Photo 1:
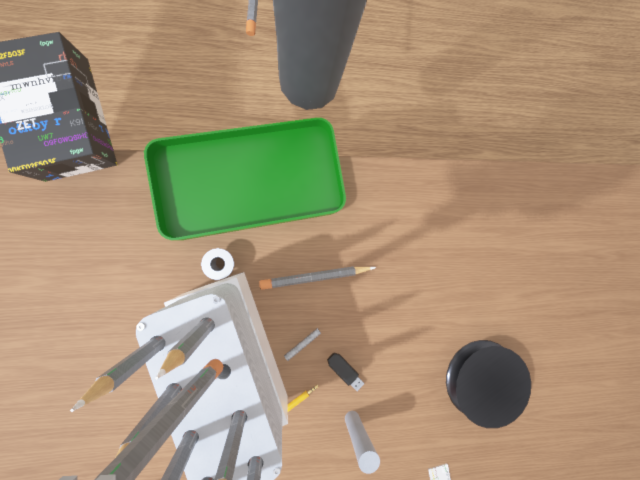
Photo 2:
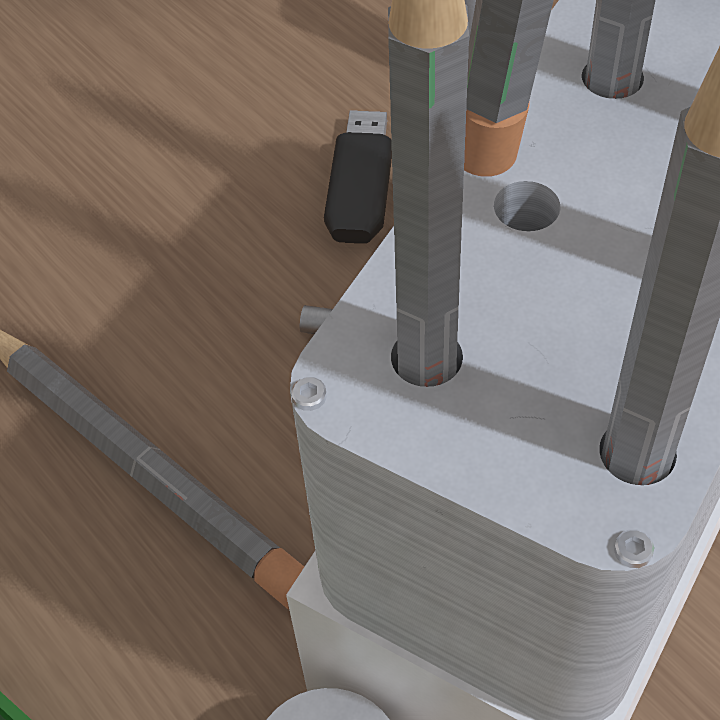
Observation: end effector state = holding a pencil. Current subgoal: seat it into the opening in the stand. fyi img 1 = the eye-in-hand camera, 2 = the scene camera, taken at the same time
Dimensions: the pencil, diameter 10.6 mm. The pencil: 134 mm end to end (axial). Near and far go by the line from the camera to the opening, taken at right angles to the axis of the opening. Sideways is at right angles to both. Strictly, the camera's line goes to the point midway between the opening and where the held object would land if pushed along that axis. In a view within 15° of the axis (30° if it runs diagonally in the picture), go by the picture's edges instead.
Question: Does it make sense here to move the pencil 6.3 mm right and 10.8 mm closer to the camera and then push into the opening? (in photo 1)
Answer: No. That move goes the wrong way. Swing the pencil's tail end 6° right and 4° closer to the camera, pivoting on its leading end. Move the pencil 6.3 mm right and 10.8 mm farther from the camera. Then slide it straight in.
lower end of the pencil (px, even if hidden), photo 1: (215, 366)
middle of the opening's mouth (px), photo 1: (223, 371)
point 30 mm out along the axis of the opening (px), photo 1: (214, 390)
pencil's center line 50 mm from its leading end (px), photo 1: (182, 404)
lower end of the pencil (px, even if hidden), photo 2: (482, 153)
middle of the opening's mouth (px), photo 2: (527, 205)
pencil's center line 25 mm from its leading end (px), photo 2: (506, 38)
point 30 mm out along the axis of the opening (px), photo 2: (540, 74)
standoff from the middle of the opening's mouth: 22.3 mm
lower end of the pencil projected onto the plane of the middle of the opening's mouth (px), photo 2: (477, 245)
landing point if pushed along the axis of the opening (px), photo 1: (222, 354)
